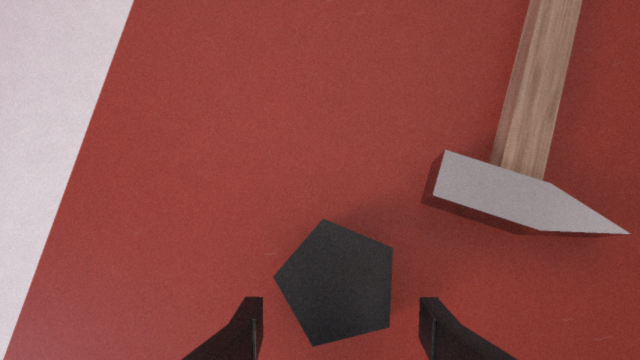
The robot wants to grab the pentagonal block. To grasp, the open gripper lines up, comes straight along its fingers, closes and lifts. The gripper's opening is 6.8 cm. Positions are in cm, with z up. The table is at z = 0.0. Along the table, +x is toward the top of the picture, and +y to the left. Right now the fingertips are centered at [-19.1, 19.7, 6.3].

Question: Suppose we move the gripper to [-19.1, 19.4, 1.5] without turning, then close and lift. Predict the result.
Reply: It's held firmly, and lifts cleanly.

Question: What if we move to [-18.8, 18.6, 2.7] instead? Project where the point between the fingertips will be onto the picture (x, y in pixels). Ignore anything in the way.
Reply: [357, 302]

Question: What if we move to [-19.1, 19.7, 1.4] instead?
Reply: [336, 306]
